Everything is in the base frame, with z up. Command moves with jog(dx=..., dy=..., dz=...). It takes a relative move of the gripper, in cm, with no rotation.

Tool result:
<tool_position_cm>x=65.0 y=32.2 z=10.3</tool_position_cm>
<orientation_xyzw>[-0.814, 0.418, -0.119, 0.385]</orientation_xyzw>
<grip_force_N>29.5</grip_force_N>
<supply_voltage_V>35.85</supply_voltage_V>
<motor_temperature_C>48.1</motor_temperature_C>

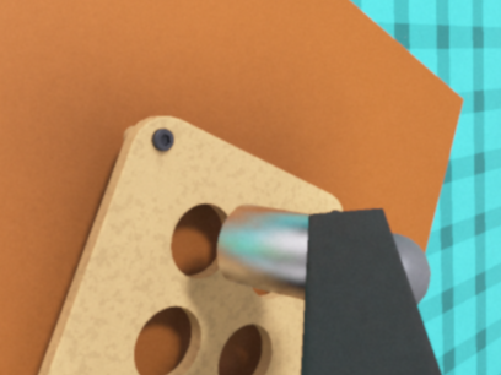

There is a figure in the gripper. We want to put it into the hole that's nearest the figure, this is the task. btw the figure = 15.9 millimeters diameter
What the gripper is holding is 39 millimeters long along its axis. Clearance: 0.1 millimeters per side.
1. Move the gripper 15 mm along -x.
jog(dx=-1.5, dy=0.0, dz=0.0)
